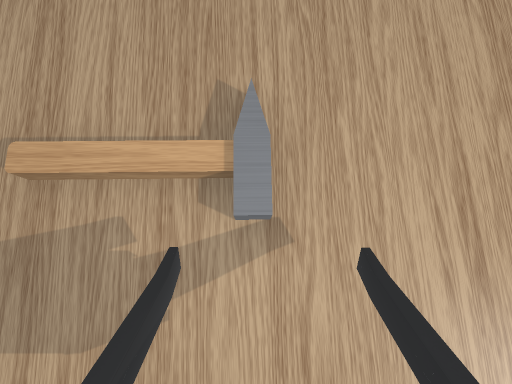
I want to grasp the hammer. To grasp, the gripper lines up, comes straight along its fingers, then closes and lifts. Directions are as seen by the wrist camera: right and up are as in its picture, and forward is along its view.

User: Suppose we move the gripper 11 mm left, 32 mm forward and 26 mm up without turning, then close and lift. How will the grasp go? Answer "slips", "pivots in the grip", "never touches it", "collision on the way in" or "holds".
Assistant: holds
